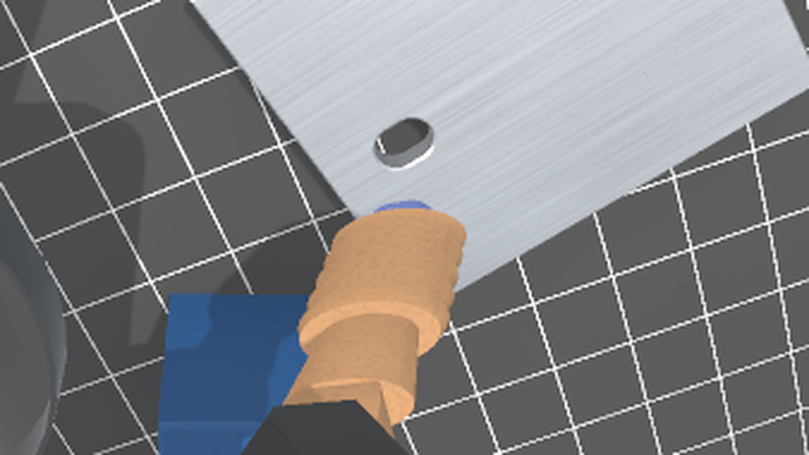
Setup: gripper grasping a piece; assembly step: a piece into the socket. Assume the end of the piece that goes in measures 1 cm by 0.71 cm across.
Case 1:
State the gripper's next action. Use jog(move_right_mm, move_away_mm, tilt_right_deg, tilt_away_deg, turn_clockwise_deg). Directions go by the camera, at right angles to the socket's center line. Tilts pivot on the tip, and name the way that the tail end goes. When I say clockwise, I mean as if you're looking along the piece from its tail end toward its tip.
jog(3.1, 2.2, 13, 5, -18)
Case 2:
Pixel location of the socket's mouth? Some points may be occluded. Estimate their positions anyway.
(404, 144)
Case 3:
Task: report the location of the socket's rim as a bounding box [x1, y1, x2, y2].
[375, 119, 433, 168]
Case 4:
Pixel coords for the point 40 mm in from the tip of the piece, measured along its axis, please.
(357, 373)
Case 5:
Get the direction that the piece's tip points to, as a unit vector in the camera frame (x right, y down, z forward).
[0.21, -0.54, 0.81]
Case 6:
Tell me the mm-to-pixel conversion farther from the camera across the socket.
5.4
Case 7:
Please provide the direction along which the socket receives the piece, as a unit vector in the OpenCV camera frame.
[-0.03, -0.57, 0.82]
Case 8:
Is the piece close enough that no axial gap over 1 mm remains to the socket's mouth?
no
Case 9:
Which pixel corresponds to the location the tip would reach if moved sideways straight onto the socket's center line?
(428, 230)
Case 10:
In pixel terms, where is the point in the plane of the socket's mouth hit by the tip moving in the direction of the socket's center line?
(383, 137)
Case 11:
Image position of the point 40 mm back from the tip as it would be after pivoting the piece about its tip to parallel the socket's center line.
(441, 383)
